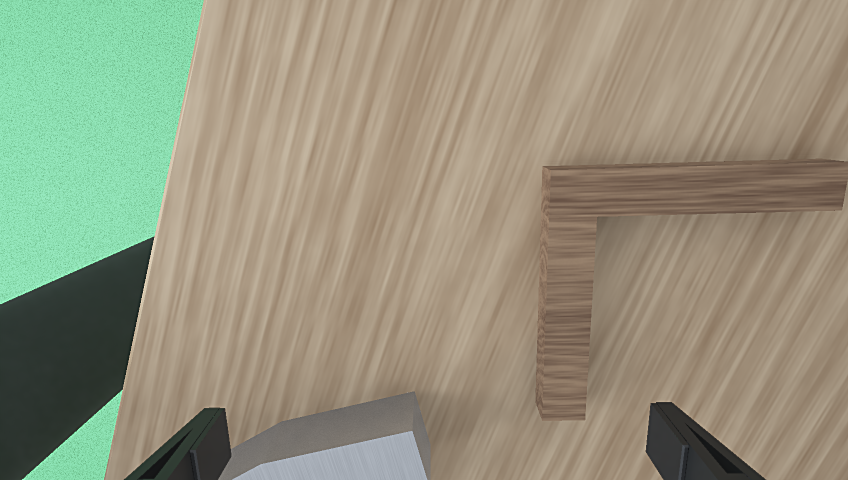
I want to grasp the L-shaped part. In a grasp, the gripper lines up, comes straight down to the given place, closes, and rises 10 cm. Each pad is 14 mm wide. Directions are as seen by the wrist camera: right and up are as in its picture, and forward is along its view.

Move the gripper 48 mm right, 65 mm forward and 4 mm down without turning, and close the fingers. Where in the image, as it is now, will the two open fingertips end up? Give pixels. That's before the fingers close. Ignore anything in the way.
[420, 376] and [697, 372]

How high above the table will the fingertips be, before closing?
6 mm

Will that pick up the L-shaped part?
Yes

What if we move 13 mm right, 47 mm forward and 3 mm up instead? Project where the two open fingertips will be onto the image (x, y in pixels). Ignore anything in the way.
[319, 371] and [622, 367]
